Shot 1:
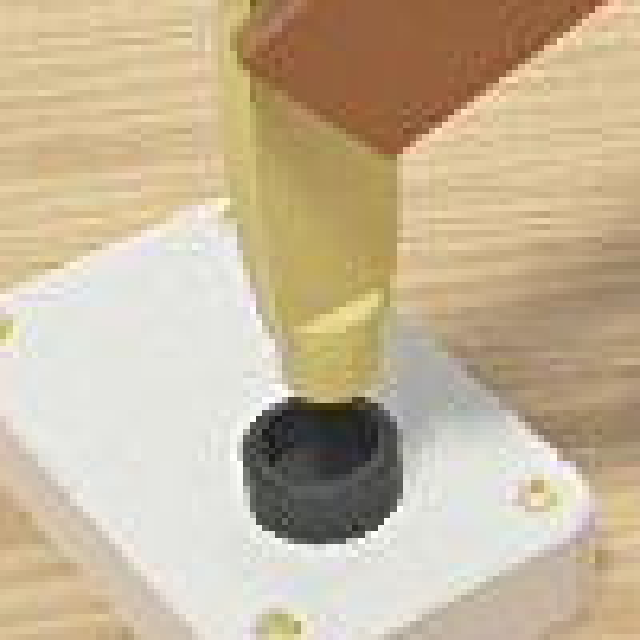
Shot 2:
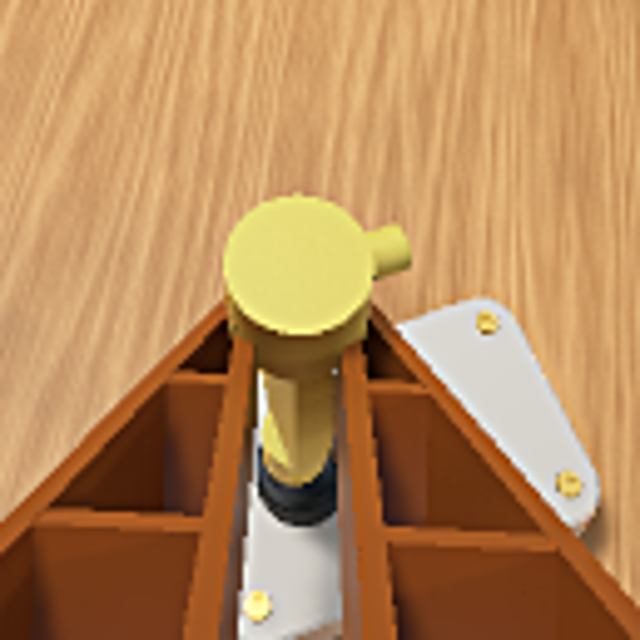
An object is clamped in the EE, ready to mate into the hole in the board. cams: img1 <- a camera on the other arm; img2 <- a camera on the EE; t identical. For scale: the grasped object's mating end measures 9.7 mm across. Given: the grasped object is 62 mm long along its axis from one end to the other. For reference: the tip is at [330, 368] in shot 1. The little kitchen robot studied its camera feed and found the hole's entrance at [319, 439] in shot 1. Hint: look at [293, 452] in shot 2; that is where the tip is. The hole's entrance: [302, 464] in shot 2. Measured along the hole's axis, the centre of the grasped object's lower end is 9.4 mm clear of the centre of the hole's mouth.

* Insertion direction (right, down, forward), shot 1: [0.01, 0.78, 0.62]
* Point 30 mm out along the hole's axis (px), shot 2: [304, 390]
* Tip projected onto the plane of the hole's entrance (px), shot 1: [337, 446]
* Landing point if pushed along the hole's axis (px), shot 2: [293, 473]
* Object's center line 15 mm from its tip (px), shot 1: [319, 237]
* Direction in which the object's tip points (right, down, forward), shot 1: [0.01, 0.78, 0.62]
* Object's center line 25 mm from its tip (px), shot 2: [295, 388]
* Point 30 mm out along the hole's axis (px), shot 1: [295, 180]
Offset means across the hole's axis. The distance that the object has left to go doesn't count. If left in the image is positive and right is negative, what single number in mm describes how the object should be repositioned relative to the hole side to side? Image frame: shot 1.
+1.6 mm
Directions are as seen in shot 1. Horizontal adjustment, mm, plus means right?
-1.6 mm
